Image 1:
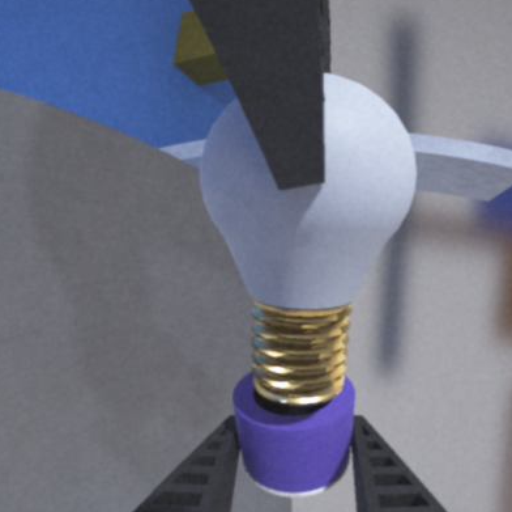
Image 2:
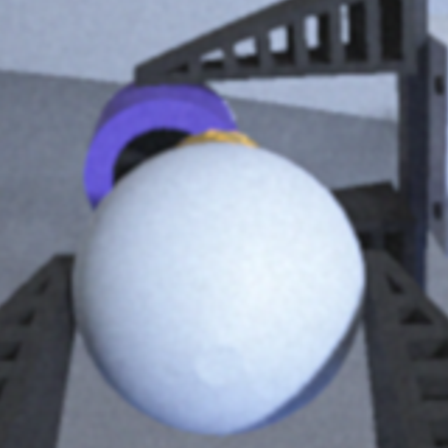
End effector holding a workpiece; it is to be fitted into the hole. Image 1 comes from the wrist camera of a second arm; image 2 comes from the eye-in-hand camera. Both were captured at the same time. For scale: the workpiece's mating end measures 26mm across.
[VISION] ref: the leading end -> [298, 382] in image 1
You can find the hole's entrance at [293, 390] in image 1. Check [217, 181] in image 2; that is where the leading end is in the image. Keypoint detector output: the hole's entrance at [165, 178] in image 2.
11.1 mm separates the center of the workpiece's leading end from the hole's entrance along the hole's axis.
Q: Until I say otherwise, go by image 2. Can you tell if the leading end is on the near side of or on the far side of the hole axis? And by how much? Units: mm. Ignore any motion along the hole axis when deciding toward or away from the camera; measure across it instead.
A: 2.7 mm to the near side

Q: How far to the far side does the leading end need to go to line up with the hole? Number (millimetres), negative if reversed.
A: 2.7

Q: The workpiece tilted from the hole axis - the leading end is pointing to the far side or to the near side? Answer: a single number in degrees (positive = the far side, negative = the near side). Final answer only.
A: 3.0

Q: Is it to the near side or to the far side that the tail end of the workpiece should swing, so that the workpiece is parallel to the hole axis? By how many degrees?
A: 3.0 degrees to the far side

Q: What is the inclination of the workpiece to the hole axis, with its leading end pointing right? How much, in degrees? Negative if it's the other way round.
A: 2.9

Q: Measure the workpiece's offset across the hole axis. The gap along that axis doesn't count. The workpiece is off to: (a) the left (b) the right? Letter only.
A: b

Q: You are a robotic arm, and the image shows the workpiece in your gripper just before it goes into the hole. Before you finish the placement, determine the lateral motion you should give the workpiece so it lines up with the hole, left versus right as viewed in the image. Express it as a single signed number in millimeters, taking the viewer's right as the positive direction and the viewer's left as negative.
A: -12.3 mm
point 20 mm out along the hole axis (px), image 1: [291, 334]
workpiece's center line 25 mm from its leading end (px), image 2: [217, 220]
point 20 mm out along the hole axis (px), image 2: [165, 211]
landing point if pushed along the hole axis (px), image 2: [215, 164]
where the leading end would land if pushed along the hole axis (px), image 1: [299, 414]

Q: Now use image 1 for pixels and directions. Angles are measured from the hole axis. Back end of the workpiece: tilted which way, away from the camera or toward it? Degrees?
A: Away from the camera, 2.6°

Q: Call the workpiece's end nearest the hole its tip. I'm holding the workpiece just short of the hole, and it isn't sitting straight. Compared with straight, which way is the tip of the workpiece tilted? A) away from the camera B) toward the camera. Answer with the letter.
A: B
